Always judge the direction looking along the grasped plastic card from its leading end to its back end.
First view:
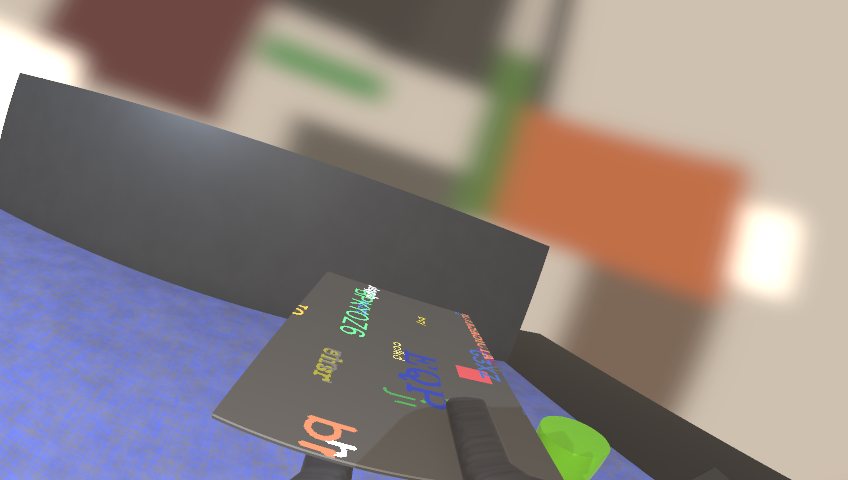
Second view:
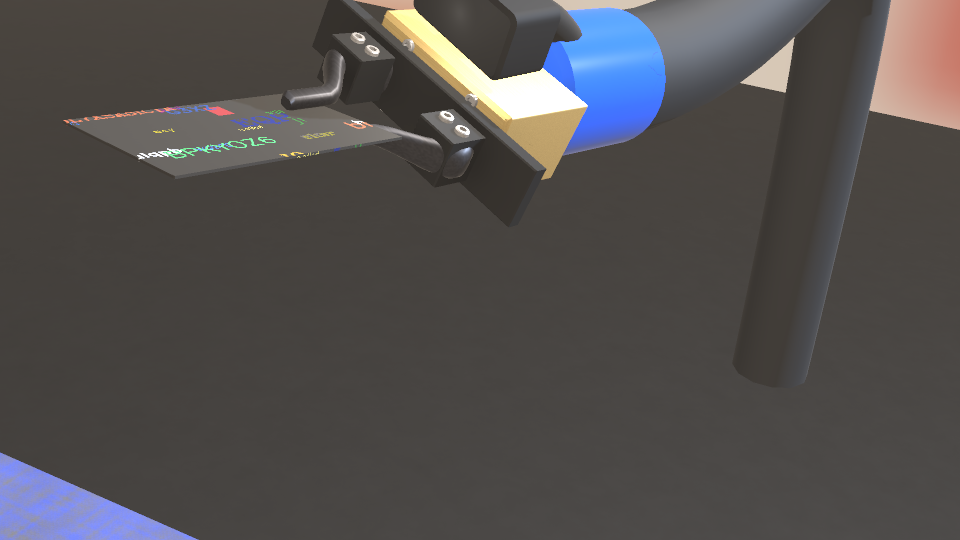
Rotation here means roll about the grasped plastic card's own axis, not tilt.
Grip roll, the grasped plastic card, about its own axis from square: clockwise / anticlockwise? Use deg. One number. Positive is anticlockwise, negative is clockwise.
19.6

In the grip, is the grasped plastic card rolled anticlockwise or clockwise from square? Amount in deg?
19.6° anticlockwise
